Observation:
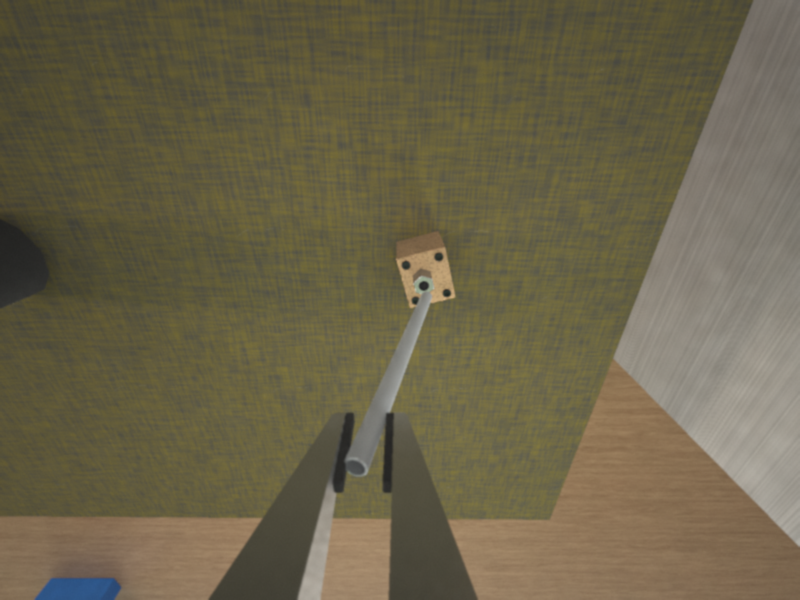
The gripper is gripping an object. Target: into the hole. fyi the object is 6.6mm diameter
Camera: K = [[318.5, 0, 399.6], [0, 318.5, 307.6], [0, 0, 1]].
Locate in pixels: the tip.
[426, 296]
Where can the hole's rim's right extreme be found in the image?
[429, 285]
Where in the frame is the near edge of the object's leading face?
[425, 291]
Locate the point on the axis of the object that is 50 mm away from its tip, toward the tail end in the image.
[410, 335]
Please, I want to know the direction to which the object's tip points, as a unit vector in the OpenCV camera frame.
[0.22, -0.39, 0.90]
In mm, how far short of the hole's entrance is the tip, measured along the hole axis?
21.4 mm
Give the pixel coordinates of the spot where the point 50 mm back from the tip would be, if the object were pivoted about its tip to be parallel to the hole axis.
[434, 343]
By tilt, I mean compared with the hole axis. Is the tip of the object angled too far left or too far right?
Too far right
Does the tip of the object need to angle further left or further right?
Further left
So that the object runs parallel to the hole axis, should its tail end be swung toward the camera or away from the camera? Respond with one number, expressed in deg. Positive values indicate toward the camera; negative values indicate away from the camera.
-7
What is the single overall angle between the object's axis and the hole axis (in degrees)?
13°
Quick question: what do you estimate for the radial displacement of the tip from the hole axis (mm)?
2.4 mm
